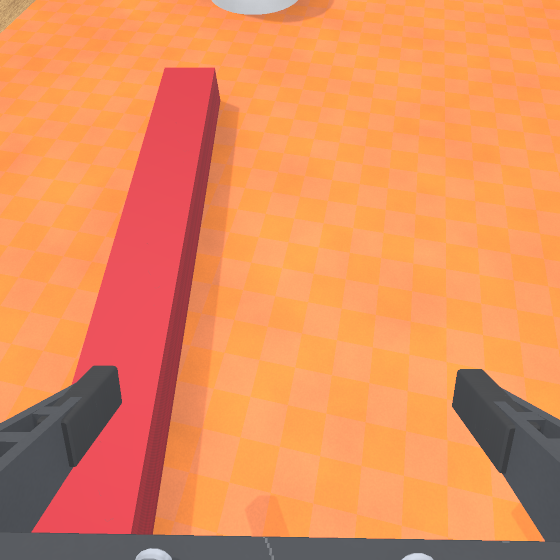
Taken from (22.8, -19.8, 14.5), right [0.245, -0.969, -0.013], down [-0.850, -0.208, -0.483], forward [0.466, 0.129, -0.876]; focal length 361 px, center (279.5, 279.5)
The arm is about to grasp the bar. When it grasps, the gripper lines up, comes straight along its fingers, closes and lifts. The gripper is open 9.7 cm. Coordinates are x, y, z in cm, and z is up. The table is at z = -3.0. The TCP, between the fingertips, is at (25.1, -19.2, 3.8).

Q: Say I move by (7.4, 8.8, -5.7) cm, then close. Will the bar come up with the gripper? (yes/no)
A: yes

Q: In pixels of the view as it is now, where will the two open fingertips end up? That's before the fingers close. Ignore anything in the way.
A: (77, 239) and (251, 240)

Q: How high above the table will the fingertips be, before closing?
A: 1.1 cm

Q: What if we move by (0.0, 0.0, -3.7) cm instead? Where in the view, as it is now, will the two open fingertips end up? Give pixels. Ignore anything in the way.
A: (159, 407) and (413, 409)

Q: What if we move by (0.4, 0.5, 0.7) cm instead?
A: (100, 360) and (446, 363)

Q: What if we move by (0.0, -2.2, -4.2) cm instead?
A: (216, 423) and (467, 426)

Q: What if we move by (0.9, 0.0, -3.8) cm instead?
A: (169, 383) and (414, 386)

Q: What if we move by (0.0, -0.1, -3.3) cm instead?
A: (157, 405) and (419, 408)

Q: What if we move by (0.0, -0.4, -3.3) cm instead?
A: (164, 407) and (427, 410)
